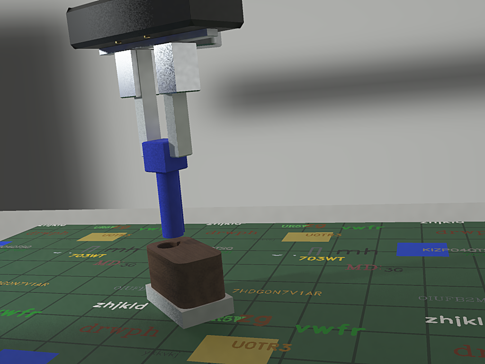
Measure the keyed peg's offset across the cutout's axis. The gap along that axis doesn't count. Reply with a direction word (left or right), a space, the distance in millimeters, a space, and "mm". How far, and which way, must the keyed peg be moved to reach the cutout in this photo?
left 5.1 mm
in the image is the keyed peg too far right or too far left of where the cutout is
too far right
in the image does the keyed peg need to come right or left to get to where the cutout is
left
